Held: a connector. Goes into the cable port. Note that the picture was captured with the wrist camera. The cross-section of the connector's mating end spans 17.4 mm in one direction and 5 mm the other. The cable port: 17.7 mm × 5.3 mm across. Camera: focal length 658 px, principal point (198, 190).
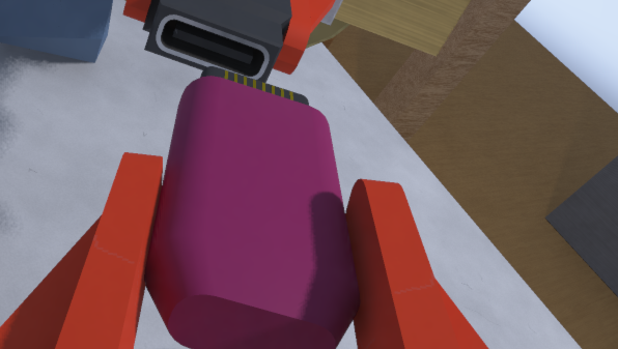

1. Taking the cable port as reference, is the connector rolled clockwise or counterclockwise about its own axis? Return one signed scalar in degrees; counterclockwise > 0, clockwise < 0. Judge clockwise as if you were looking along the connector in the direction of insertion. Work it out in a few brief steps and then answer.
Across its tip, its midline runs from (200, 76) to (305, 110)
Matched to the cable port, that would run from (200, 75) to (304, 112)
So it's rolled about 2° counterclockwise
So: 2
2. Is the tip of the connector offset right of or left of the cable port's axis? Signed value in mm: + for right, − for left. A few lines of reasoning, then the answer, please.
Tip at (253, 93), cable port at (212, 48)
Gap along the axis ≈ 11.0 mm
Pushed straight in, it lands at (253, 63)
Its miss has a component of 41.9 px right
Scale that way ≈ 5.97 px/mm
Offset = 41.9 / 5.97 = 7.0 mm
So: 7.0
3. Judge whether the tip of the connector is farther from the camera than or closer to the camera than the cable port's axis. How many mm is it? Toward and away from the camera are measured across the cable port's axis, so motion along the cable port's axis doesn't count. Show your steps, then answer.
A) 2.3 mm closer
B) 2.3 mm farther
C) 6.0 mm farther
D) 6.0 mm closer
Tip at (253, 93), cable port at (212, 48)
Gap along the axis ≈ 11.0 mm
Pushed straight in, it lands at (253, 63)
Its miss has a component of 12.9 px farther from the camera
Scale that way ≈ 5.56 px/mm
Offset = 12.9 / 5.56 = 2.3 mm
So: B
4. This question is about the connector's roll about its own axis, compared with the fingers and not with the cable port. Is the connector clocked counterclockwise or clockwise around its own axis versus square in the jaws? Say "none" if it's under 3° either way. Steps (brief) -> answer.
Across its tip, its midline runs from (200, 76) to (305, 110)
Square in the fingers, that would run from (197, 87) to (309, 100)
So it's rolled about 12° clockwise
So: clockwise
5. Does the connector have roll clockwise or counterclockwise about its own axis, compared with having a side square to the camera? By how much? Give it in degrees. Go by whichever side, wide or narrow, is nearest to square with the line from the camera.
20° clockwise
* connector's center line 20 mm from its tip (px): (252, 164)
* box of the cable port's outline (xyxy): [157, 16, 268, 79]
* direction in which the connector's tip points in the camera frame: [0.07, -0.58, 0.81]
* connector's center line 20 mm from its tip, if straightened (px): (252, 164)
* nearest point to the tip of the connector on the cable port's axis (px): (208, 77)
